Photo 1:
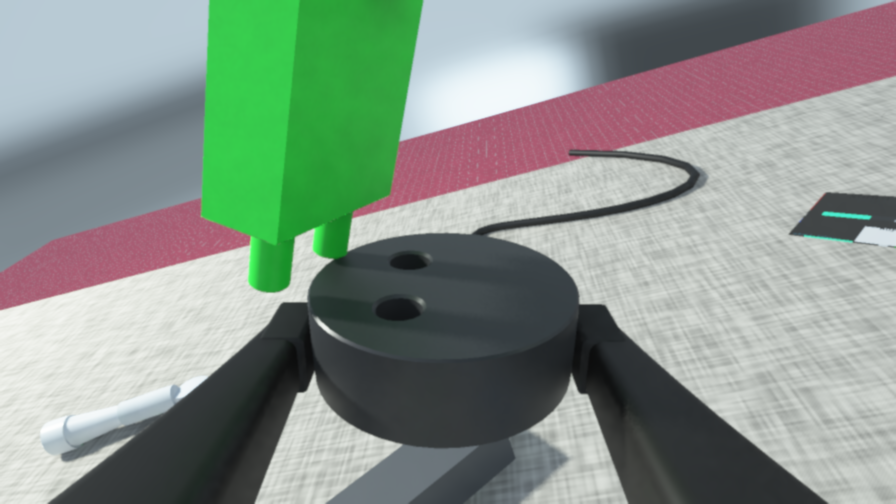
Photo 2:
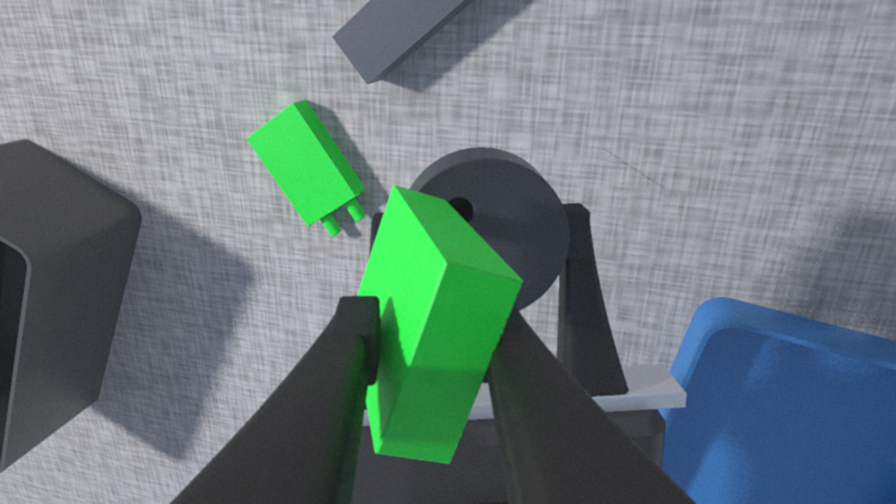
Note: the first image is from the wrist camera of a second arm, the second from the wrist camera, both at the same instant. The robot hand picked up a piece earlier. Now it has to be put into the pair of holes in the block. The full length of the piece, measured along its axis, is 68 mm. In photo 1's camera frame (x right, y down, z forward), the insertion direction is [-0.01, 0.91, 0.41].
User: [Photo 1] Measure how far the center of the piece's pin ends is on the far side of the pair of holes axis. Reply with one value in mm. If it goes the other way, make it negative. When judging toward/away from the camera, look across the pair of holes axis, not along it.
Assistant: 5

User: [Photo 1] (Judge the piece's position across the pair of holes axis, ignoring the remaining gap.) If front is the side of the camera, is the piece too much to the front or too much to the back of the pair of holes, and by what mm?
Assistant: Too much to the back, 5 mm.

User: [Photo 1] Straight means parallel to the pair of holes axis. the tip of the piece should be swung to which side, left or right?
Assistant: right

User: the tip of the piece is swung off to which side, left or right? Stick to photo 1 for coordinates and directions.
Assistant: left

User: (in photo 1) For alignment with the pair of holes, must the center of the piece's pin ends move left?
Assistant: no

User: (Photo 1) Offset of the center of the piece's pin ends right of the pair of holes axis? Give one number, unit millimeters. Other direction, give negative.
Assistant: -18

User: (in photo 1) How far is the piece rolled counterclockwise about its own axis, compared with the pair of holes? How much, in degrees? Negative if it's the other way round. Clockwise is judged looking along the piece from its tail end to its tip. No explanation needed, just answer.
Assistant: -20

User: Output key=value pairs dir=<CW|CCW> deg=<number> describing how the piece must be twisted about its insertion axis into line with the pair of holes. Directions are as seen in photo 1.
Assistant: dir=CCW deg=20

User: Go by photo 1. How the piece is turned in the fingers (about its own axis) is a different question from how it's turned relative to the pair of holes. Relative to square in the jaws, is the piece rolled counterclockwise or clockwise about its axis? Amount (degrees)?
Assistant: 20° clockwise
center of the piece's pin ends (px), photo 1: (301, 267)
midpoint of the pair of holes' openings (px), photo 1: (405, 281)
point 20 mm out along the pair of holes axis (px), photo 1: (402, 173)
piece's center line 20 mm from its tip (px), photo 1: (313, 161)
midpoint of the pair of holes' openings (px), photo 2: (459, 243)
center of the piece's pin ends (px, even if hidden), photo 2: (390, 243)
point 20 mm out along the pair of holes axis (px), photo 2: (464, 272)
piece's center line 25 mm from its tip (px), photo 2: (405, 275)
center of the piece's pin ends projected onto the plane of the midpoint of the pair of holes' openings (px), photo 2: (391, 240)
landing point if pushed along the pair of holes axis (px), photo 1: (302, 276)
